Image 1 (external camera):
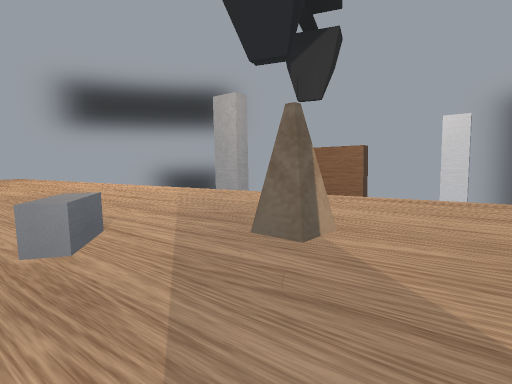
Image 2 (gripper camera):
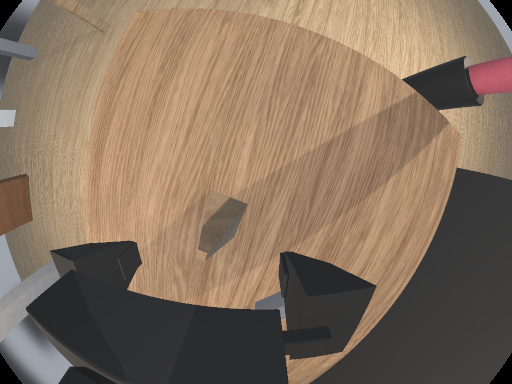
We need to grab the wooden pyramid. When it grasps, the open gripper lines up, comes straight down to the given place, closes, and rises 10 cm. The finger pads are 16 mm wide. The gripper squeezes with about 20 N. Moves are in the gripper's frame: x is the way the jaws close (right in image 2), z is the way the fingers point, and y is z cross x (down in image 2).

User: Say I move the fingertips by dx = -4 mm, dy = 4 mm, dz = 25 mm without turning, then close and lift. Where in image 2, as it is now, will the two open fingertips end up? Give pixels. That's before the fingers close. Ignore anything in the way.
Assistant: (153, 241) and (269, 248)

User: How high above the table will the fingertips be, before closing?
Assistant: 61 mm

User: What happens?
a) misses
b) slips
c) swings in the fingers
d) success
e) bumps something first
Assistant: d

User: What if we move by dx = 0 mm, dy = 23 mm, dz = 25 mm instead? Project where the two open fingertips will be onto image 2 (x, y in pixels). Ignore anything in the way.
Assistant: (162, 263) and (273, 270)

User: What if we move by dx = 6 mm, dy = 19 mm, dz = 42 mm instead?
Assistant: (176, 249) and (280, 254)

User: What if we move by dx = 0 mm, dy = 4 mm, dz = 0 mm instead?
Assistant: (141, 258) and (278, 269)

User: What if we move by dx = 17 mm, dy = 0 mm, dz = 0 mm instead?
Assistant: (162, 256) and (309, 262)

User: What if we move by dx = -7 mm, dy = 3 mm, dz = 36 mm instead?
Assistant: (156, 233) and (263, 239)

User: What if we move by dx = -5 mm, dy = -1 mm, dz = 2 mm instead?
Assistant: (135, 249) and (270, 260)

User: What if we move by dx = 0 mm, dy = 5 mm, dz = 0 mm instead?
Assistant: (141, 259) and (278, 270)

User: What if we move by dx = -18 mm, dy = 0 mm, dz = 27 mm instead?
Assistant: (139, 233) and (248, 241)
